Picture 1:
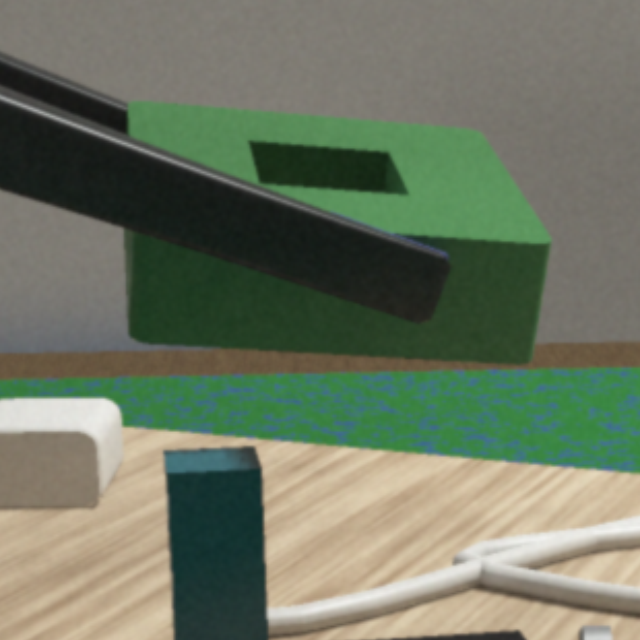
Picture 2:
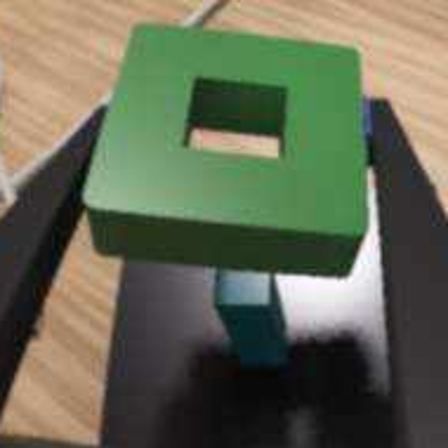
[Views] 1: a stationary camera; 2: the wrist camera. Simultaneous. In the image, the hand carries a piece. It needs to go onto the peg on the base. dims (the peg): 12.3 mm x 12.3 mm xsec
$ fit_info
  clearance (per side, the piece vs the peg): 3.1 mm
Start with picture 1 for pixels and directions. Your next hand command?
Tilt the piece's upper end 6 degrees to the left and 11 degrees further from the camera, pivoting on its leading end. Shift the piece 14.3 mm to the left. Then guide it straight on.
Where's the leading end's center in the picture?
[315, 283]
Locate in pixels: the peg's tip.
[211, 459]
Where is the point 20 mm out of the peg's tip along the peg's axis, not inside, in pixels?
[205, 308]
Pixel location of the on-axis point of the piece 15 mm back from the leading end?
[326, 170]
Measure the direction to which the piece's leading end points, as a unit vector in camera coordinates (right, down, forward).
[-0.13, 0.87, 0.47]
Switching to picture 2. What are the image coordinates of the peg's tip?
[241, 279]
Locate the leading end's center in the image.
[232, 167]
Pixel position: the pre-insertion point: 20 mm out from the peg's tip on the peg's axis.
[227, 236]
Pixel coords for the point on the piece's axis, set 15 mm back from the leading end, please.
[237, 116]
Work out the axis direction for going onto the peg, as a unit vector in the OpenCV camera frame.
[0.00, 0.59, 0.81]
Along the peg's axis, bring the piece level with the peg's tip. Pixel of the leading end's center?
[246, 222]
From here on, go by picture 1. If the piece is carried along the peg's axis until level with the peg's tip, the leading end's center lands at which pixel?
[320, 454]
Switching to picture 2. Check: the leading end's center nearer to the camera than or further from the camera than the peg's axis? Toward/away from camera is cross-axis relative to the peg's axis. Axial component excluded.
further
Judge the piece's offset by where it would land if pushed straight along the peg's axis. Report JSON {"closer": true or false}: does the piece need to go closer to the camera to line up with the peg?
{"closer": true}
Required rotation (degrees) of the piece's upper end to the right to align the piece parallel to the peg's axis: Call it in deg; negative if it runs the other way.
-13
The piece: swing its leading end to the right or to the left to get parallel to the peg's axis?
right
